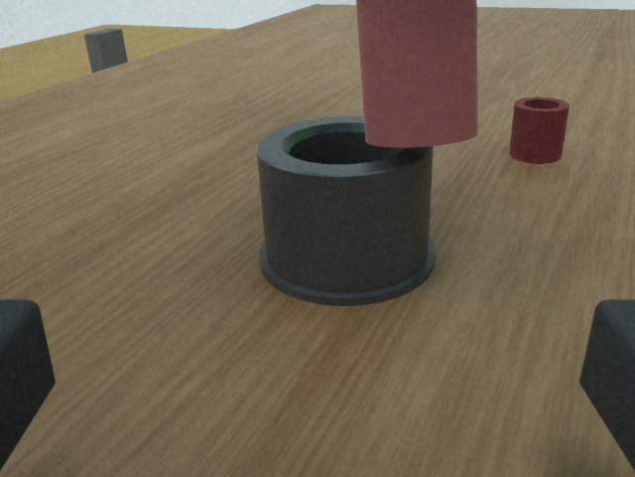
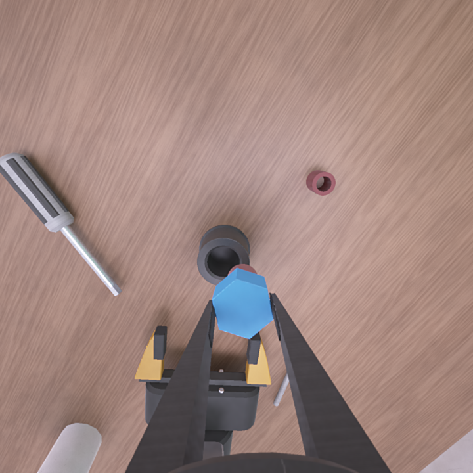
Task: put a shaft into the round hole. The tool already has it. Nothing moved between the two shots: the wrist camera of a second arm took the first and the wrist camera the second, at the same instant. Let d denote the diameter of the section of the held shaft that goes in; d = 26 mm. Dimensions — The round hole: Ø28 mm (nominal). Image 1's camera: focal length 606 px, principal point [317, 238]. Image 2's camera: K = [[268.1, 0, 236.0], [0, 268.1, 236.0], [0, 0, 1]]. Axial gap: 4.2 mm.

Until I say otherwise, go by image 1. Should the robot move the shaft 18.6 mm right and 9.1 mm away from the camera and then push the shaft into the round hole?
Not yet. That move goes the wrong way. Tilt the shaft's back end 4° right and 9° toward the camera, pivoting on its tip. Move the shaft 18.6 mm left and 9.1 mm away from the camera. Then push it straight in.
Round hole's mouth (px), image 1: [344, 141]
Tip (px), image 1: [420, 136]
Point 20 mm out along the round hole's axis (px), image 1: [342, 61]
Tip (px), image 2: [242, 279]
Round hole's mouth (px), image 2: [223, 263]
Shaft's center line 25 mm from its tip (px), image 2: [242, 289]
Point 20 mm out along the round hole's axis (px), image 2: [222, 273]
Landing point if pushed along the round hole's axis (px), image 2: [242, 276]
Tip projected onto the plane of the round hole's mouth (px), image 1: [420, 153]
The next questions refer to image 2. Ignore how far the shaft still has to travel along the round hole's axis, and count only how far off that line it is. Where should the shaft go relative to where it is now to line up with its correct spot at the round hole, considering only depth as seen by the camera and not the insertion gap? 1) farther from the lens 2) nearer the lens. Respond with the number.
2
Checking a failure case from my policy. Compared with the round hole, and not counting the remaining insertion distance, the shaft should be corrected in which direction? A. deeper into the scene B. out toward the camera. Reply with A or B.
B
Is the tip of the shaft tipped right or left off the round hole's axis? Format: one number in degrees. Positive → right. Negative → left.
2
